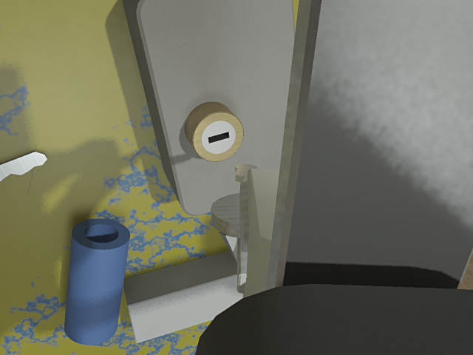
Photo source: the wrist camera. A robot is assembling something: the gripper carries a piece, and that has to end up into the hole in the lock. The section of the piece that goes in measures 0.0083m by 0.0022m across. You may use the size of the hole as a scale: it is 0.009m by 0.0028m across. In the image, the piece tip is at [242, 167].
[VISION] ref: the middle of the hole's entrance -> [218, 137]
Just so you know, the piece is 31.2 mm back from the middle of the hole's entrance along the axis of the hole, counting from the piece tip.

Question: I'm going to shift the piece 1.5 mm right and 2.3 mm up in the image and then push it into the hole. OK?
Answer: No. That move goes the wrong way. Tilt the piece's rear end 13.2° right and 13.9° down in the image, pivoting on its tip. Twist it 10.4° counterclockwise, as seen from its rear end. Move the piece 1.5 mm right and 2.3 mm down in the image. Then slide it straight in.

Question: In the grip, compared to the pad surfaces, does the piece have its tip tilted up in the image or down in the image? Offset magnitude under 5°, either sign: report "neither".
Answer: down

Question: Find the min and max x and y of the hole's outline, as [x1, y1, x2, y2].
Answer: [207, 131, 229, 143]

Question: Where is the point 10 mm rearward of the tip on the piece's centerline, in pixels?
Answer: [246, 174]

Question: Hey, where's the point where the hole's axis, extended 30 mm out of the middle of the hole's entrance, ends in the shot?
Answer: [245, 170]

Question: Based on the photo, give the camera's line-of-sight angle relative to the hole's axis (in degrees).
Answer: 29.6

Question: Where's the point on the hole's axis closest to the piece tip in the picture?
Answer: [246, 172]

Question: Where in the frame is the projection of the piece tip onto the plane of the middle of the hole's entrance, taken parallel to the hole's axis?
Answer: [215, 132]

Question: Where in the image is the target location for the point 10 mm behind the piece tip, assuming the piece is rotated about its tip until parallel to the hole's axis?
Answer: [253, 180]
